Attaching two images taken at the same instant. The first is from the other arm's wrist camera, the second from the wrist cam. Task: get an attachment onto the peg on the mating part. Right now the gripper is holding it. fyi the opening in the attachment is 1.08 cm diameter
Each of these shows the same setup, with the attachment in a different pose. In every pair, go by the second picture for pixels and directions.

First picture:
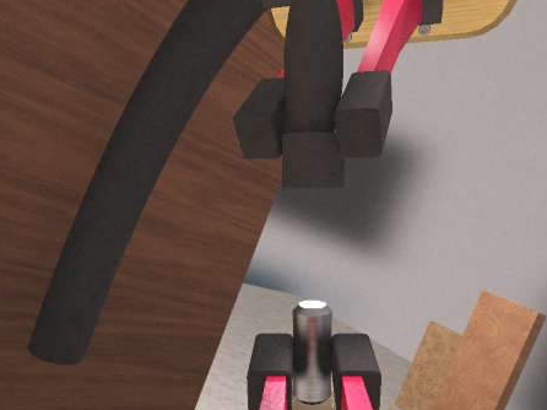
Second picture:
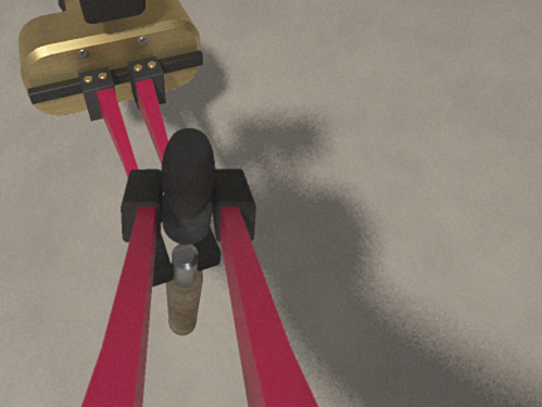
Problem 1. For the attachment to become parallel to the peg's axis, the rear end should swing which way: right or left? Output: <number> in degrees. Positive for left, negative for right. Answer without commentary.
0.0
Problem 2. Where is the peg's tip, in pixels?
(185,254)
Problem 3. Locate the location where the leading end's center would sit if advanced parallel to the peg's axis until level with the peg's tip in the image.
(185,254)

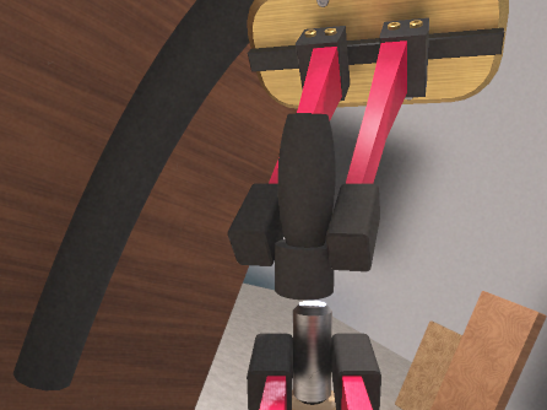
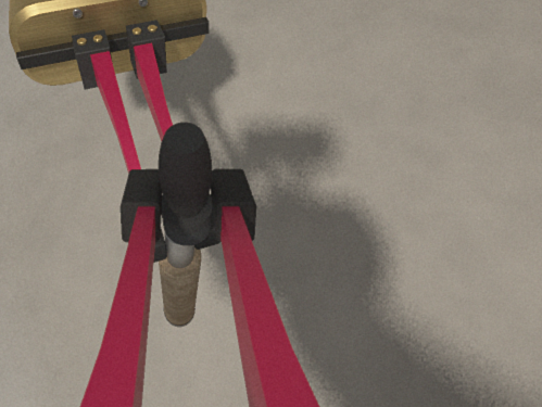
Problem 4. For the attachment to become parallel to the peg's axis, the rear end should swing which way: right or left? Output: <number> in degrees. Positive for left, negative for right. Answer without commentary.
-2.1
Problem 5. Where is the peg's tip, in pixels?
(180,227)
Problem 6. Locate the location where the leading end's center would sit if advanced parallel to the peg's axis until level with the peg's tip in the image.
(187,227)

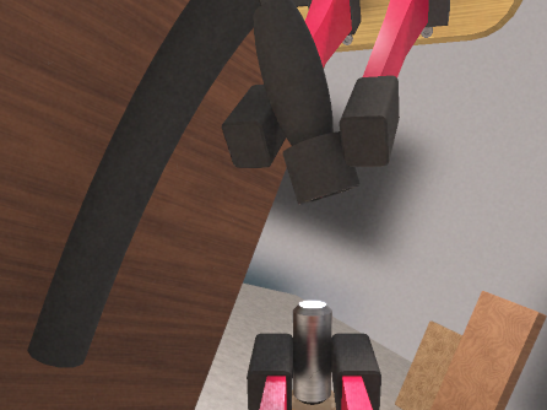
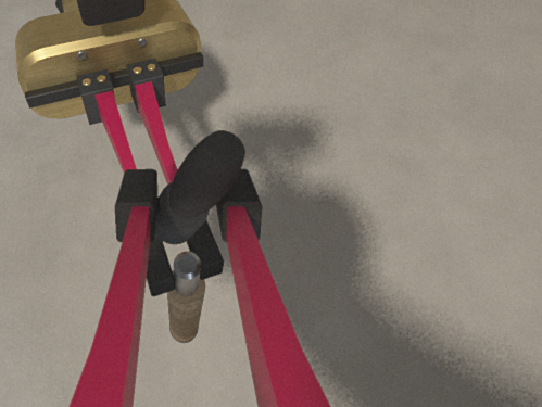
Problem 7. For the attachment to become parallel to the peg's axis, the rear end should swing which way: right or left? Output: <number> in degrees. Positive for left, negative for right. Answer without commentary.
18.0
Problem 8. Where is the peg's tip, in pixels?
(187,263)
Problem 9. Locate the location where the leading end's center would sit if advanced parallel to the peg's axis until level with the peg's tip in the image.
(172,252)

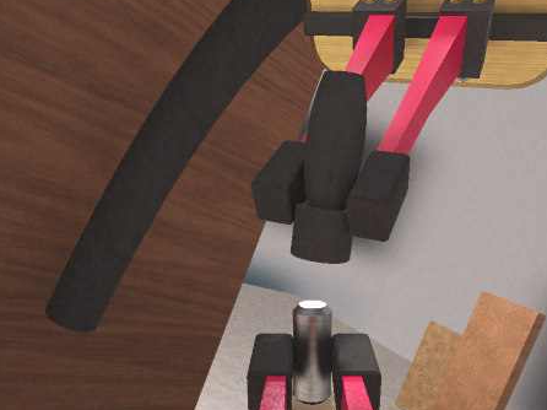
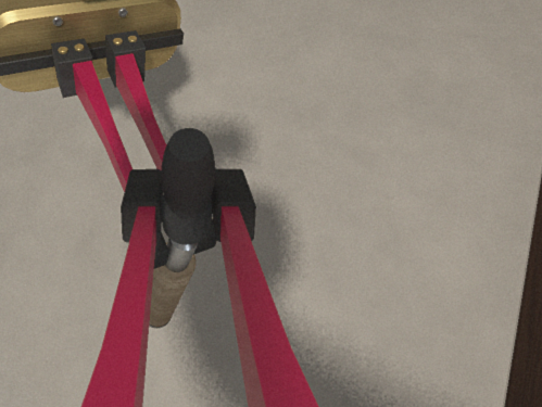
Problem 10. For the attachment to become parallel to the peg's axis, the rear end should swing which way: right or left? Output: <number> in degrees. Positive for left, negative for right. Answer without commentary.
-6.9
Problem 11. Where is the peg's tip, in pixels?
(185,234)
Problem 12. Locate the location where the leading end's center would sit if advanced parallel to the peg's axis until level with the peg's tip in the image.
(180,236)

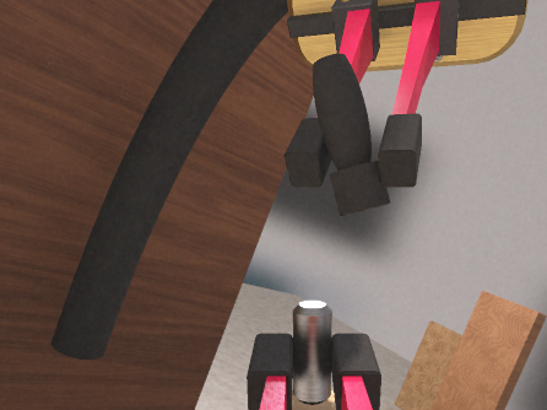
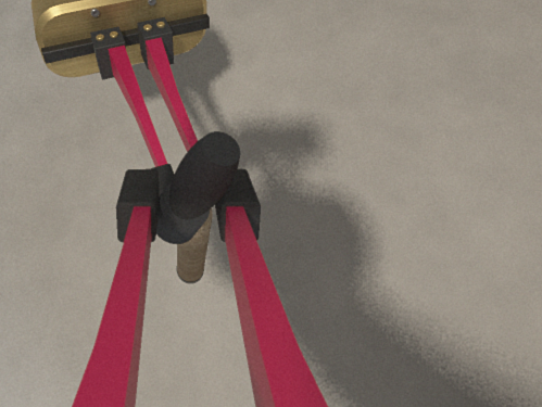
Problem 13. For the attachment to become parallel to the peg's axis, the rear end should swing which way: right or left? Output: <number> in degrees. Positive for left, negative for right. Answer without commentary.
15.1
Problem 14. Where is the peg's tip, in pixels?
(196,185)
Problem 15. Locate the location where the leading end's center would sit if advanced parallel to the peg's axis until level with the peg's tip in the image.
(174,246)
